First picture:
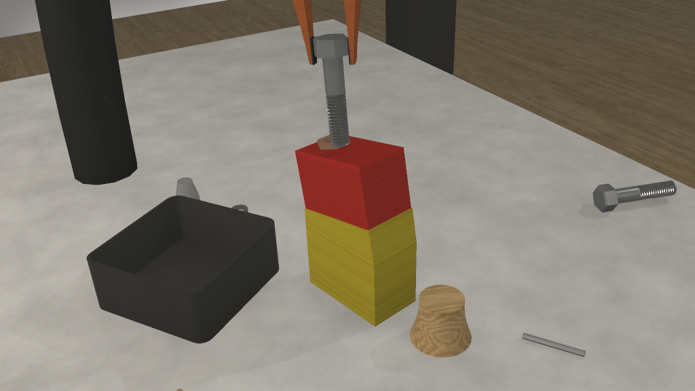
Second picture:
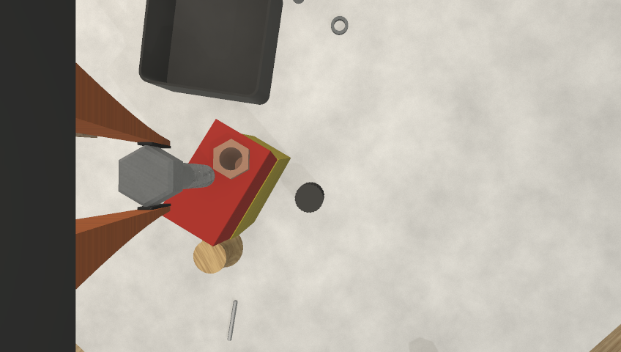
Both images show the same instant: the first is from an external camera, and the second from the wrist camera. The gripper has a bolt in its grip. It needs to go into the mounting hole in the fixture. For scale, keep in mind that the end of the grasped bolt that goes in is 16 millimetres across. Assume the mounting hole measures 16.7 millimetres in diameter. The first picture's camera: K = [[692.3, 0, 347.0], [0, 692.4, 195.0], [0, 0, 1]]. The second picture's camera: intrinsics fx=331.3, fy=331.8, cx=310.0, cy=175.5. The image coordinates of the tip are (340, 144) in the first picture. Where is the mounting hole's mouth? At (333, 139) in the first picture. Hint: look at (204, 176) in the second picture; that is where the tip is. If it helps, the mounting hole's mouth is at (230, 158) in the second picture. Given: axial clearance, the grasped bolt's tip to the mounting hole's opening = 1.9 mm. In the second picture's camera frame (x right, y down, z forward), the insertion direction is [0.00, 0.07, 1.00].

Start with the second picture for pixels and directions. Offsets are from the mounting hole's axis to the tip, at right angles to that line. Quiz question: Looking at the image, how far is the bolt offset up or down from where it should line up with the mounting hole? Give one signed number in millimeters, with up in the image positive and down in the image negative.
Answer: -18 mm
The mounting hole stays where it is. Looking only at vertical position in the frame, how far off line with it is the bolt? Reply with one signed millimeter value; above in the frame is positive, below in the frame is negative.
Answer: -18 mm
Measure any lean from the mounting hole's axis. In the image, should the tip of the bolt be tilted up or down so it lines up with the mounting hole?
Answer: down
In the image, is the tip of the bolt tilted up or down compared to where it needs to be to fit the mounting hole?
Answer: up
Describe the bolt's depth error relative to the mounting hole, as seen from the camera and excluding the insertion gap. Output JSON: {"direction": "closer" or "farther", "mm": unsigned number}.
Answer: {"direction": "farther", "mm": 13}
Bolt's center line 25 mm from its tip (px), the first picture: (337, 113)
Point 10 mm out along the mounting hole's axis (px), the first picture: (331, 127)
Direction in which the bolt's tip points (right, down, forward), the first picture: [0.08, 0.91, 0.41]
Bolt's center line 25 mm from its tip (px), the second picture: (191, 176)
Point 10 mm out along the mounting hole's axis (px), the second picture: (227, 156)
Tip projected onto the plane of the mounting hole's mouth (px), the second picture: (205, 176)
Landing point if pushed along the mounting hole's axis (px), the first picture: (340, 146)
